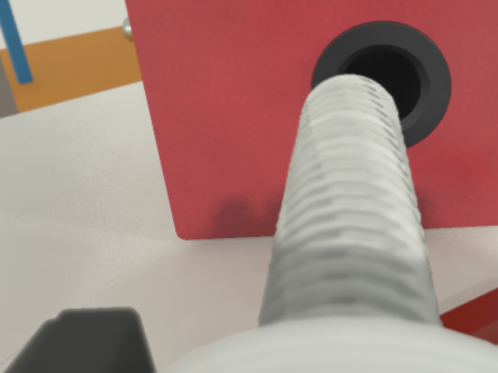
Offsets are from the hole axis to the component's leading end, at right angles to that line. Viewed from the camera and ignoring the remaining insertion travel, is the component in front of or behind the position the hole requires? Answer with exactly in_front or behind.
in_front
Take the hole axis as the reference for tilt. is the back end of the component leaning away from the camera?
yes
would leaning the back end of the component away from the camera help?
no
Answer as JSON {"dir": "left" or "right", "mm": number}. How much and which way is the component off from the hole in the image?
{"dir": "left", "mm": 7.9}
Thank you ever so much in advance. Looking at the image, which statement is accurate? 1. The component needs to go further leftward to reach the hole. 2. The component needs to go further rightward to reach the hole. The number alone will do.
2
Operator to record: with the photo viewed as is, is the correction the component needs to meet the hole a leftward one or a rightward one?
Rightward
